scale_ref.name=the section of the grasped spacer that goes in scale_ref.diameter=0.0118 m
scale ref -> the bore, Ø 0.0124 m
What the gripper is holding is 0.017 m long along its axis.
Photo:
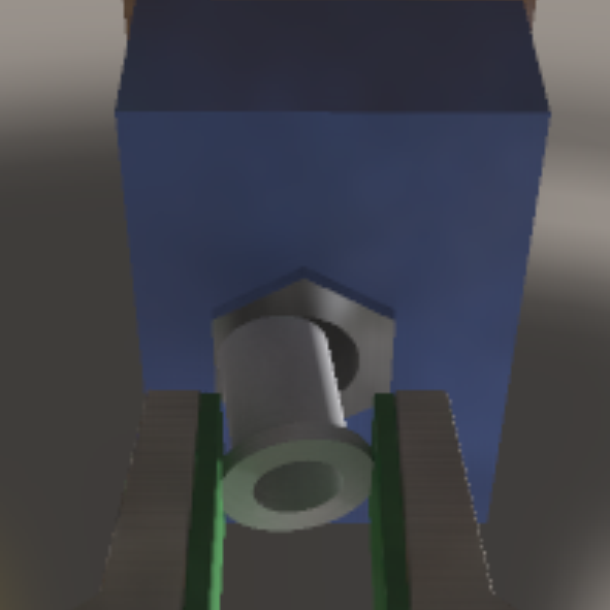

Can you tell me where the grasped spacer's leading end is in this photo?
[272, 352]
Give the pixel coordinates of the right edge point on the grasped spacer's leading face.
[327, 346]
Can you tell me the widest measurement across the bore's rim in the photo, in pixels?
112 px
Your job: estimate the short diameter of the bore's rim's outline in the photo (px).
85 px
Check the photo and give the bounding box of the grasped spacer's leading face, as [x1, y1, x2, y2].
[217, 315, 327, 387]
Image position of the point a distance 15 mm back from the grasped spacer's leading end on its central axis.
[294, 467]
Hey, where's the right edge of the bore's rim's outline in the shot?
[359, 362]
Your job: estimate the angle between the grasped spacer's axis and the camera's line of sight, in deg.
51 degrees
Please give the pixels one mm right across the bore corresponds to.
9.1
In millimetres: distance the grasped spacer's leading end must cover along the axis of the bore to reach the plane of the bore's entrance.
3.2 mm
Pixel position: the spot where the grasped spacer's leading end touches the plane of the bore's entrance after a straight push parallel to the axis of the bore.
[273, 333]
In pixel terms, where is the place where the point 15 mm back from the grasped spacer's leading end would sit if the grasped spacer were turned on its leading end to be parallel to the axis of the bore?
[270, 451]
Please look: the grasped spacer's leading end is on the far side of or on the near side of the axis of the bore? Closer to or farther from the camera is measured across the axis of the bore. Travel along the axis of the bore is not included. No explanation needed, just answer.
near side
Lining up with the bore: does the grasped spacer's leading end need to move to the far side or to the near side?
far side
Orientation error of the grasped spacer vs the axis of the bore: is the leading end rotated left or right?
left
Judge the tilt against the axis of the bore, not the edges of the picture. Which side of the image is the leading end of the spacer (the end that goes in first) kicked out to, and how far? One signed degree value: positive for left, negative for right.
9°
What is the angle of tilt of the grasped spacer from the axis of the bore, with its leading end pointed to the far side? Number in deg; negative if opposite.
-10
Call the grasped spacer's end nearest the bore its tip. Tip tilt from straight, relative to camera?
10° toward the camera.
